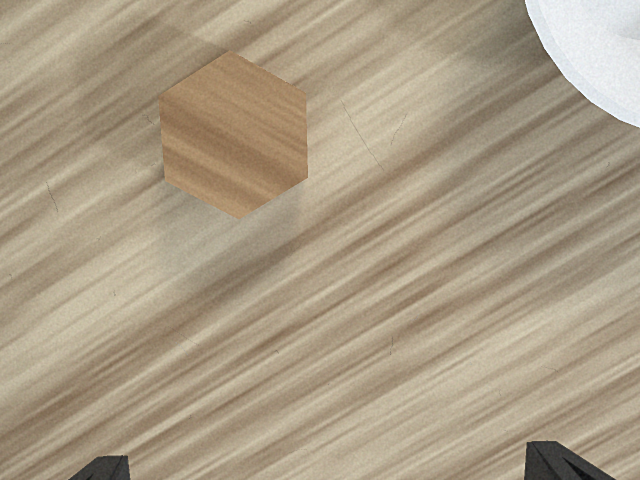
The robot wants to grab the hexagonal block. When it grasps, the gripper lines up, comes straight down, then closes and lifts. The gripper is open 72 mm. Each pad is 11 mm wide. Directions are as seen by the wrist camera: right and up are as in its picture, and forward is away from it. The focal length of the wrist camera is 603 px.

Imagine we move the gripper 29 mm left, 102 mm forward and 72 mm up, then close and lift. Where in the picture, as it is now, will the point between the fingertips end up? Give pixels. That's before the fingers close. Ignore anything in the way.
(241, 157)

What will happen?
It's held firmly, and lifts cleanly.

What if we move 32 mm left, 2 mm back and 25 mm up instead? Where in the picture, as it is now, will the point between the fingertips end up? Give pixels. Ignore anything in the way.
(151, 341)

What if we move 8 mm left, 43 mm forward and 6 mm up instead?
(294, 385)
